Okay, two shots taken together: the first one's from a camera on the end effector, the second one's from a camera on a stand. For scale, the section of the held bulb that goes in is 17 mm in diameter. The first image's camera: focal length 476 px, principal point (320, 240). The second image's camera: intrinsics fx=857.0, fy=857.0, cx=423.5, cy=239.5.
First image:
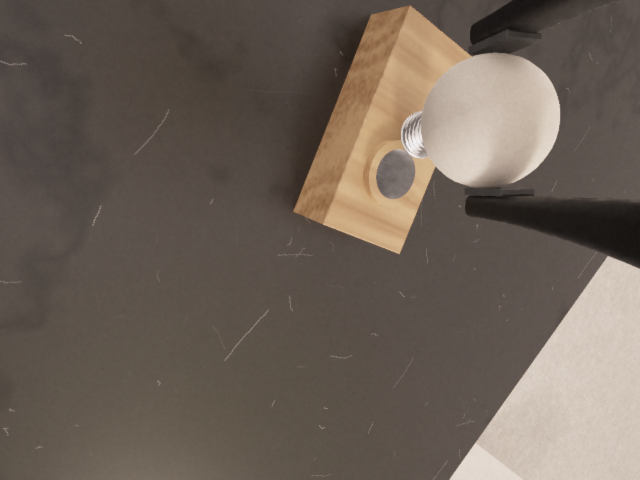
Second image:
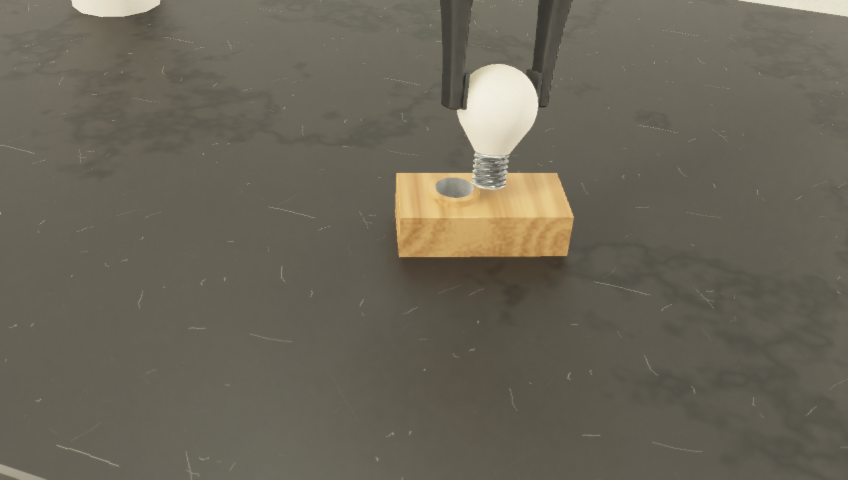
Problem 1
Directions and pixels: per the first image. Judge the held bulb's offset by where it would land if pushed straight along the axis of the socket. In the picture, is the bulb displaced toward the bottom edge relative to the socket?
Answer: No

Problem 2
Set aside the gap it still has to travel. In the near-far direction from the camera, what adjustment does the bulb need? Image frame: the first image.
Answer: Move it nearer the camera.

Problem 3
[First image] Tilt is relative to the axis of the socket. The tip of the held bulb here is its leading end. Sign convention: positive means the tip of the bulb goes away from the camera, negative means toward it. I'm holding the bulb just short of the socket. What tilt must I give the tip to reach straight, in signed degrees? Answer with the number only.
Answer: -14

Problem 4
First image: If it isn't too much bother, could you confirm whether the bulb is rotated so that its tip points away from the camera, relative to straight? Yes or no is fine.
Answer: Yes

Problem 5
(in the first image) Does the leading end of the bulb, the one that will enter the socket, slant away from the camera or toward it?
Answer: away

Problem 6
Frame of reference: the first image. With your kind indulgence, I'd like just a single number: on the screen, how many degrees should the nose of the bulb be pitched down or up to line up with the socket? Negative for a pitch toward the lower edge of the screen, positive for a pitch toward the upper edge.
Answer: +7°
